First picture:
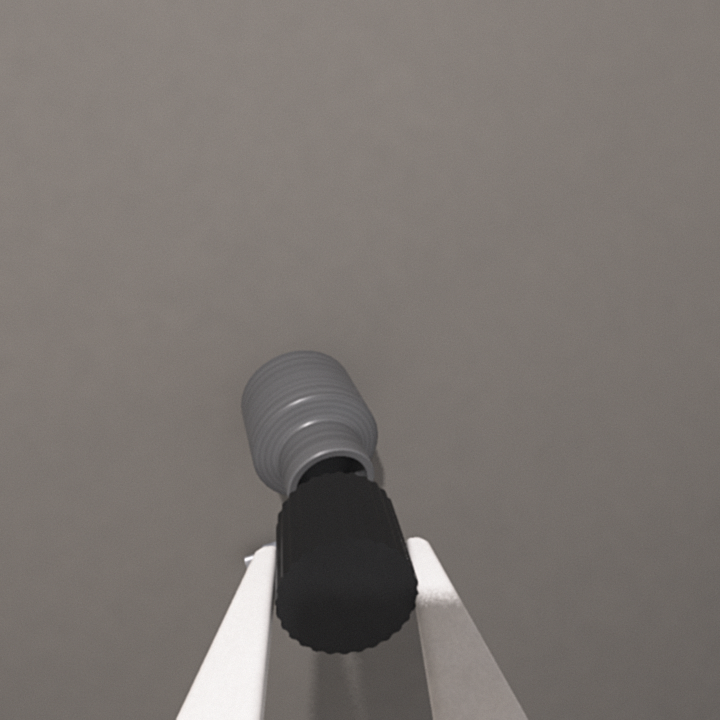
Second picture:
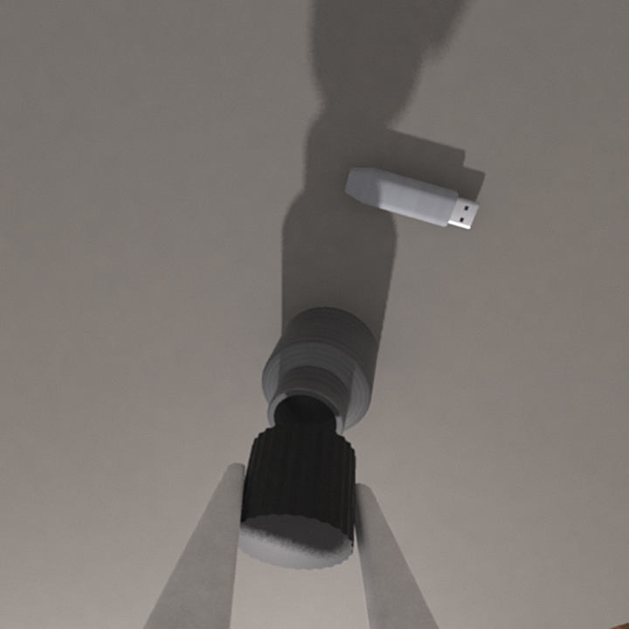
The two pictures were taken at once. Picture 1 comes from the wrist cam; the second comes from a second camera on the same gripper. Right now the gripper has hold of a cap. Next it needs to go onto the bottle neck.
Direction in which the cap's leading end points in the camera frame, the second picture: [0.09, -0.64, 0.76]
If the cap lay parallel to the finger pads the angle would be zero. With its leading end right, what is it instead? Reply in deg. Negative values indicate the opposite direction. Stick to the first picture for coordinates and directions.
-5
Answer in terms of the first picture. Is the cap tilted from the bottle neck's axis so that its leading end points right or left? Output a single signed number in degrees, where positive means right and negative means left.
7
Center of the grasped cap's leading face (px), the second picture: [303, 454]
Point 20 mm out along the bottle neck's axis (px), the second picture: [288, 471]
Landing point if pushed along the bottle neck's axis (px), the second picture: [312, 424]
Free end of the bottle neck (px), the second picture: [304, 421]
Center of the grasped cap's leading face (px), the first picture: [336, 524]
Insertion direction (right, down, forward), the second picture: [0.20, -0.44, 0.88]
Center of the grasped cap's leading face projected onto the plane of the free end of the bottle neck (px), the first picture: [323, 488]
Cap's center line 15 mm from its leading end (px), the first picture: [343, 567]
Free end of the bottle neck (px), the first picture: [332, 485]
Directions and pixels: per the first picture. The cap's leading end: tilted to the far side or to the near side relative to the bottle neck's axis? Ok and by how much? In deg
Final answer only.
13° to the far side
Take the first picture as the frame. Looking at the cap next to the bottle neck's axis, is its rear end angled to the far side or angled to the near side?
Near side
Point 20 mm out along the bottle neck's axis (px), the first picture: [355, 544]
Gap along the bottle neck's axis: 13 mm
